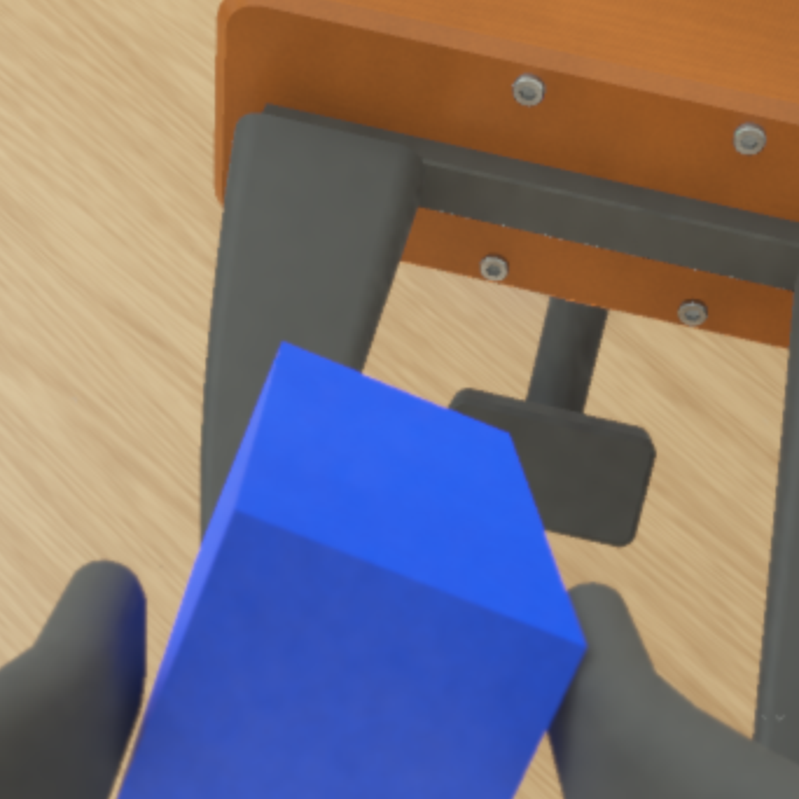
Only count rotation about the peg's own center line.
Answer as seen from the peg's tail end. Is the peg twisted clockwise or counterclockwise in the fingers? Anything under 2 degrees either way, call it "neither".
Clockwise
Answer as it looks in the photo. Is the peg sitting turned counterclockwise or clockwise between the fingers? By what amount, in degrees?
Clockwise, 20 degrees
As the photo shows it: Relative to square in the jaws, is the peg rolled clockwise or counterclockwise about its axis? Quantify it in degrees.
Clockwise, 20 degrees
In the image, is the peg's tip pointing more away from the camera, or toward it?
Away
